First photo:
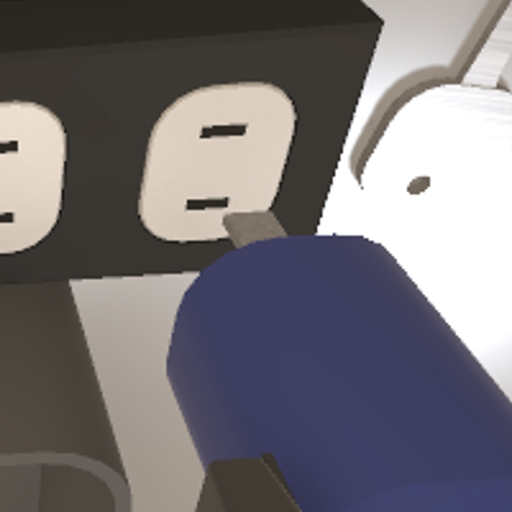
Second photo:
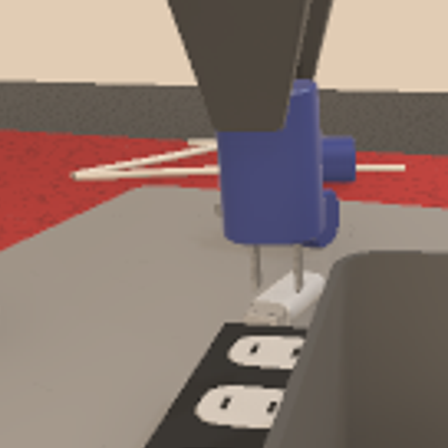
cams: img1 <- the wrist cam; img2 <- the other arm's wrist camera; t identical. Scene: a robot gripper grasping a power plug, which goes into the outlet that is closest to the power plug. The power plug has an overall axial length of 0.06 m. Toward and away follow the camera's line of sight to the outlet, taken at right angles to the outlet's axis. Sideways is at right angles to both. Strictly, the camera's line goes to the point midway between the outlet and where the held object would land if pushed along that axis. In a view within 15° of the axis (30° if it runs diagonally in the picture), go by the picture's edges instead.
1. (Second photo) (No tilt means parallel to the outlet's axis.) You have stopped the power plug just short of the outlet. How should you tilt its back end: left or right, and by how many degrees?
Right, 2°
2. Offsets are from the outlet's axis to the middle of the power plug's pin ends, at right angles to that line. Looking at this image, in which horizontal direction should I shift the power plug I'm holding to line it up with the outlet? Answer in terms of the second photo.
To the left.
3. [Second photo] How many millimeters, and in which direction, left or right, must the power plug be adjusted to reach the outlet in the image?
2 mm, left
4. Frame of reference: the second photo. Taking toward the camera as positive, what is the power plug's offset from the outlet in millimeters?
3 mm
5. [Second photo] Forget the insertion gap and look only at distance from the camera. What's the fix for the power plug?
Move it away from the camera.
